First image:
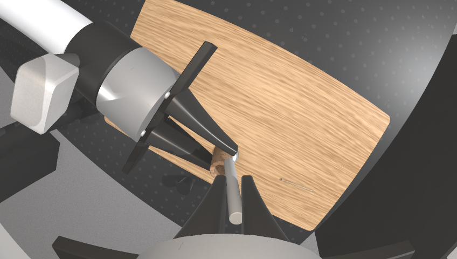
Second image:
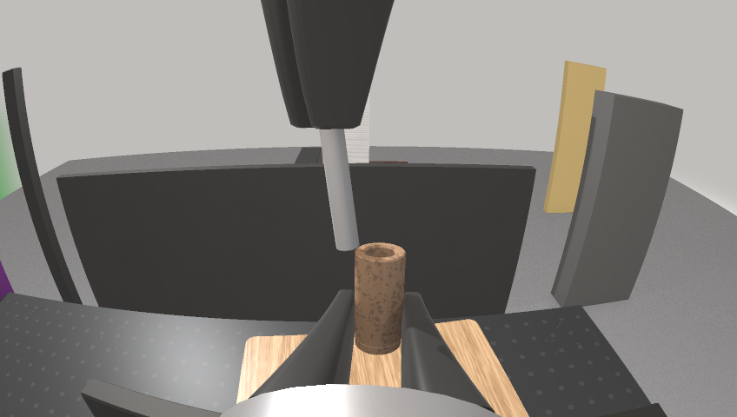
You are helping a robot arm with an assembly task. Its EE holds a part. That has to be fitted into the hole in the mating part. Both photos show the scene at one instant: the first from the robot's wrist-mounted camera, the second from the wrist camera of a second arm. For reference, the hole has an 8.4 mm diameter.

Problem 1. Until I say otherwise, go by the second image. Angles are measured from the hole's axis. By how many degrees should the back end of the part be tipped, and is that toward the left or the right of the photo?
7.8°, toward the right.
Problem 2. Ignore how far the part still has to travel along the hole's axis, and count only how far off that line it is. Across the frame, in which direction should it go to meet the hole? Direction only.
right
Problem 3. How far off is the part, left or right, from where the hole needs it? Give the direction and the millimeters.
9.0 mm left
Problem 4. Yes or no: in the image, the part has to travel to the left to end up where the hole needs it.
No
